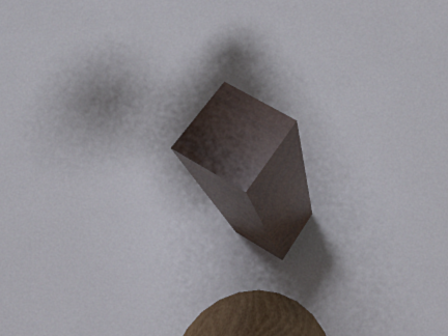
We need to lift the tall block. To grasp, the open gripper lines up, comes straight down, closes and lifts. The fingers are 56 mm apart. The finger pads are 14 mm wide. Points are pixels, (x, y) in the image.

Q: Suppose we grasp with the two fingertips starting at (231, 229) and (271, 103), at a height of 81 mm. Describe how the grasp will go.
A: It's held firmly, and lifts cleanly.
